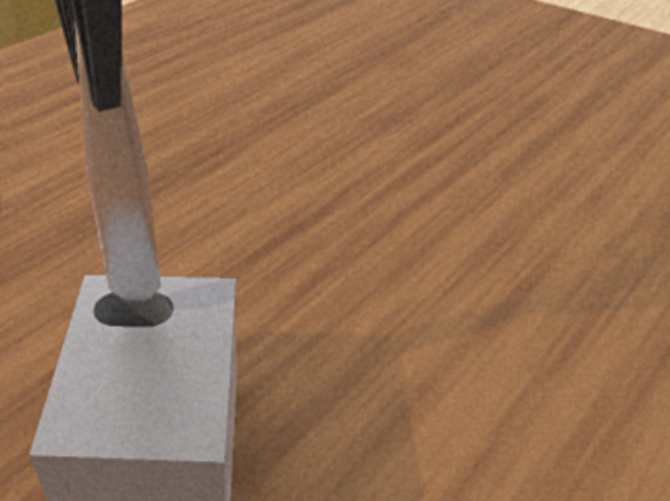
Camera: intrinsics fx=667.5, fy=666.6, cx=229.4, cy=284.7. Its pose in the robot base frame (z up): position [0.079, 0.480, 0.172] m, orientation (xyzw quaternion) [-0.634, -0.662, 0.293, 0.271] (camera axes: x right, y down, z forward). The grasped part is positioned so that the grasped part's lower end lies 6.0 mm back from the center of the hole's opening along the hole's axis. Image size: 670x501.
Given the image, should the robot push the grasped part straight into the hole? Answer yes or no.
Yes. It's lined up and straight, so push it straight in.
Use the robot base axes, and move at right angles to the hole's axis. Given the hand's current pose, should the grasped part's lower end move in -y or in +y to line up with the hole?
-y
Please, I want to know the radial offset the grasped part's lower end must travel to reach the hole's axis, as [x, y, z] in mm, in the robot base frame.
[-1.4, -1.5, 0.0]
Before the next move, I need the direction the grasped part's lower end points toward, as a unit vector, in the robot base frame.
[0.00, 0.00, -1.00]
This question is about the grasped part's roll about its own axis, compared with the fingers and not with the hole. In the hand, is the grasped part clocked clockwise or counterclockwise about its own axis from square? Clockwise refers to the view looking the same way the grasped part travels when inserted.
clockwise
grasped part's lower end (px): (135,296)
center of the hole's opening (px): (133,308)
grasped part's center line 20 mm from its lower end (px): (127,236)
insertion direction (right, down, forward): [0.01, 0.73, 0.68]
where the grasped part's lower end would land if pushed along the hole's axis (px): (138,312)
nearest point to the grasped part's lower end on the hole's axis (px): (131,292)
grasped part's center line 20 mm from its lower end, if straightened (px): (126,236)
